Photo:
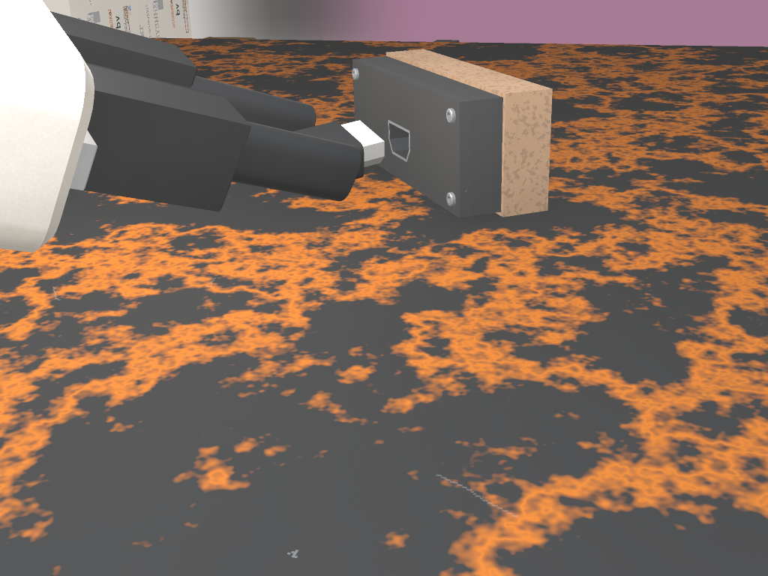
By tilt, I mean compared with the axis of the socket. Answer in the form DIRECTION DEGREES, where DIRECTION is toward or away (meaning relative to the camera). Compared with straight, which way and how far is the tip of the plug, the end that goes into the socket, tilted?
away 5

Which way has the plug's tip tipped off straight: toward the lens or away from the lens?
Away from the lens, by 5°.

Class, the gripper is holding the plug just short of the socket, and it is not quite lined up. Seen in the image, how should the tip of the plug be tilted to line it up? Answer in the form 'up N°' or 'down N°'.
down 7°

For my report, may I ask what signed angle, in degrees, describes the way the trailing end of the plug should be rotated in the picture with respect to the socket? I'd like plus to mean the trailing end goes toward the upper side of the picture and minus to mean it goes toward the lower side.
+7°

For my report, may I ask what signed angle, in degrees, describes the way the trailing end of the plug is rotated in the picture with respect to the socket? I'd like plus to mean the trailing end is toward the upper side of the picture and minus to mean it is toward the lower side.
-7°

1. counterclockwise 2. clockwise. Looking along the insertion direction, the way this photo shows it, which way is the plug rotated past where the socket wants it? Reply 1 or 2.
2

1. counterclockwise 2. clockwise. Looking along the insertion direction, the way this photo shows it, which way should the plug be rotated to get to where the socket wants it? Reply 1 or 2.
1

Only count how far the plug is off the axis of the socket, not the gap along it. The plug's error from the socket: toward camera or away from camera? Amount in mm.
Away from camera, 3.4 mm.

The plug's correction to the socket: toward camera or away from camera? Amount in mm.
Toward camera, 3.4 mm.

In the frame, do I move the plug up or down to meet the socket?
down

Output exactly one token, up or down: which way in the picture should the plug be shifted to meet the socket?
down

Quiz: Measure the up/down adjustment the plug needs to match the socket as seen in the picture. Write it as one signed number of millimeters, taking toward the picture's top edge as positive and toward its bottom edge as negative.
-0.7 mm
